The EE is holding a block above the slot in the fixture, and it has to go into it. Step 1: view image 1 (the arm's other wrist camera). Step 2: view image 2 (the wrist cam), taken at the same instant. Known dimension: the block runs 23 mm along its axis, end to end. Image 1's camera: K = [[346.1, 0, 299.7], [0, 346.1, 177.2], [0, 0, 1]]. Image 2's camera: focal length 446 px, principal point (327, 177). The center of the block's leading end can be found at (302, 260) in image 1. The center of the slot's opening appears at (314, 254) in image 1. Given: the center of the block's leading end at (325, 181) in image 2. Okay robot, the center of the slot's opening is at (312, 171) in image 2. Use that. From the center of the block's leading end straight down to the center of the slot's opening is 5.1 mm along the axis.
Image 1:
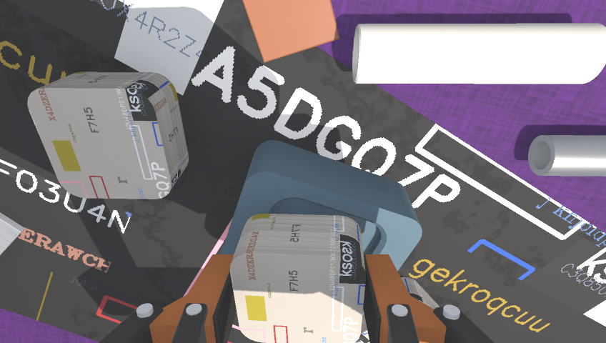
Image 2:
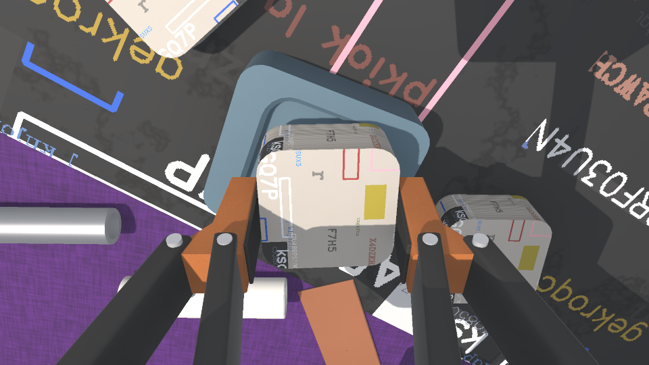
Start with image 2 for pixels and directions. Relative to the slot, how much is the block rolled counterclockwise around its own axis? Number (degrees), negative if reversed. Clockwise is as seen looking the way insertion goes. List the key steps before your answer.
Across its leading end, its midline runs from (264, 182) to (385, 179)
Matched to the slot, that would run from (267, 162) to (380, 199)
So it's rolled about 22° counterclockwise
=> 22
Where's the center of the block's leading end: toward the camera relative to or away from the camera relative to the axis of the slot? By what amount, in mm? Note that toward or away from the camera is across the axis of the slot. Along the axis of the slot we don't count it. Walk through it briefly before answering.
Image 2: leading end at (325, 181), slot at (312, 171)
Image 1: leading end at (302, 260), slot at (314, 254)
Let g be the gap along the axis, d the offset away from image 2's camera, and s the offset to the right in image 2
s ≈ 5.3 mm
In image 2 it looks 3.4 mm out along the axis: 0.43 g + 0.9 d - 0.03 s = 3.4
In image 1 it looks 2.2 mm out along the axis: 0.68 g - 0.73 d - 0.02 s = 2.2
Solving: g = 5.0 mm, d = 1.5 mm
=> 1.5 mm away
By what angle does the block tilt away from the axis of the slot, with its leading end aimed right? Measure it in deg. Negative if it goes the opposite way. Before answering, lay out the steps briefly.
Leading end at (325, 181)
20 mm back along its center line: (328, 207)
If it were straight, that would be at (325, 206)
The difference has a component of 2.7 px right
At about 2.84 px/mm, that's 2.7 / 2.84 = 1.0 mm
Its back end leans asin(1.0 / 20) = 3° that way, so its leading end points left
=> -3
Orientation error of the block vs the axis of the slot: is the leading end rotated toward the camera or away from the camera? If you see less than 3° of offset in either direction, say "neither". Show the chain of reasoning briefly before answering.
Leading end at (325, 181)
20 mm back along its center line: (328, 207)
If it were straight, that would be at (325, 206)
The difference has a component of 1.0 px away from the camera
At about 2.46 px/mm, that's 1.0 / 2.46 = 0.4 mm
Its back end leans asin(0.4 / 20) = 1° that way, so its leading end points toward the camera
=> neither
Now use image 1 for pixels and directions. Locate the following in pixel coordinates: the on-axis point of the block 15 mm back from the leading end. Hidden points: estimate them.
(299, 286)
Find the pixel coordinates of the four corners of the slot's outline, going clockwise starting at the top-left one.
(280, 195), (389, 230), (343, 302), (247, 276)
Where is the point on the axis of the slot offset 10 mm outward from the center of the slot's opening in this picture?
(315, 271)
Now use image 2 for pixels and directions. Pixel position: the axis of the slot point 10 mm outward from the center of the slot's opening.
(311, 183)
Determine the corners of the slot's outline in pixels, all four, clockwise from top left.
(274, 95), (392, 140), (344, 237), (236, 201)
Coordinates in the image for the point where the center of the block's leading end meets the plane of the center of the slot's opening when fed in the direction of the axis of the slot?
(325, 175)
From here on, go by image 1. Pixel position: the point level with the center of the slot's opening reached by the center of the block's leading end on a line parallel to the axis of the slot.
(303, 251)
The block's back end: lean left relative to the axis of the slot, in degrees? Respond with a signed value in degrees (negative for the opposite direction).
3
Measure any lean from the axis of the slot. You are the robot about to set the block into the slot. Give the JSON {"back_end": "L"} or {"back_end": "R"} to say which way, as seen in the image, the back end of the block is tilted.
{"back_end": "L"}
